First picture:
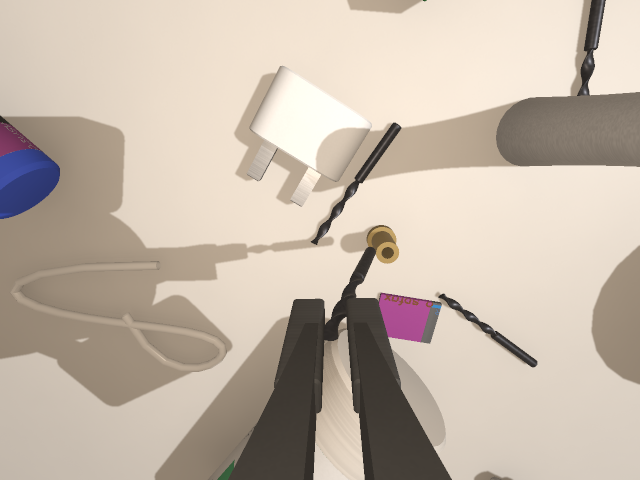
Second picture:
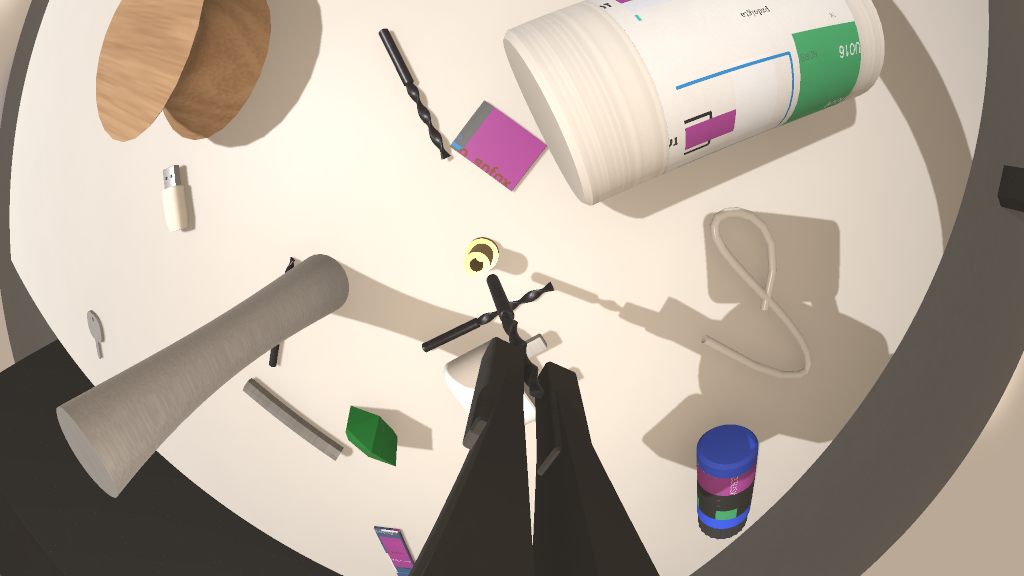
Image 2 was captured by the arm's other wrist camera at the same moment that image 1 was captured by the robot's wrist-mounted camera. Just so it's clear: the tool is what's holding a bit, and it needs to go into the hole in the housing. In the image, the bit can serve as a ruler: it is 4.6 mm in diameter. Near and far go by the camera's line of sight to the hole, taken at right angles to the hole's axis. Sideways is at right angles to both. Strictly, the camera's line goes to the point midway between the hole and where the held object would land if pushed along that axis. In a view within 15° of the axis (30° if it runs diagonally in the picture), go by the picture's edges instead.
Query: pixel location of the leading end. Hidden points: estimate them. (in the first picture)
[370, 251]
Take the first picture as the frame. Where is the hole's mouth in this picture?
[387, 252]
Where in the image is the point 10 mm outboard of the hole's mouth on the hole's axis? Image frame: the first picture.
[391, 261]
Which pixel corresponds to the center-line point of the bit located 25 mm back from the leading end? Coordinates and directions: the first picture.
[359, 273]
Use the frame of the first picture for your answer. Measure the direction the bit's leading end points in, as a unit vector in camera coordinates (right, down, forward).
[0.29, -0.28, 0.91]
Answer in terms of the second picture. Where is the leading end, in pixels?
[492, 279]
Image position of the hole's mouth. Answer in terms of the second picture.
[476, 264]
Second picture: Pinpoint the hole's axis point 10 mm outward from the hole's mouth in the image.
[473, 271]
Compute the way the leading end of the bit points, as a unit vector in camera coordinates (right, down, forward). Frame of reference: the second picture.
[-0.20, -0.40, 0.90]
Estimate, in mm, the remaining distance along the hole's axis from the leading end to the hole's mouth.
3 mm
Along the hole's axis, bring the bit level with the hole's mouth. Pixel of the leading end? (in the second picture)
[492, 277]
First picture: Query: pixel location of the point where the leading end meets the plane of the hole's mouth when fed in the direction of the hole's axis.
[370, 249]
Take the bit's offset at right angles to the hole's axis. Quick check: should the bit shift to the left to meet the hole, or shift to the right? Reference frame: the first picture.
It should shift to the right.
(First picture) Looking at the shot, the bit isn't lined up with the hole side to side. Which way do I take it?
Right
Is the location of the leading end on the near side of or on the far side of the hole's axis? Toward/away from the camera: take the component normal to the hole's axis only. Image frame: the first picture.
near side
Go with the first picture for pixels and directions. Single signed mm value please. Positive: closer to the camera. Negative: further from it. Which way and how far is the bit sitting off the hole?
4
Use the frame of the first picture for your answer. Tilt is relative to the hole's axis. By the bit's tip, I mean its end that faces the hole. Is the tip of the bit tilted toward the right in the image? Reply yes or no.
yes
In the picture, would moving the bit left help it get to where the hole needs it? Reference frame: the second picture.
Yes
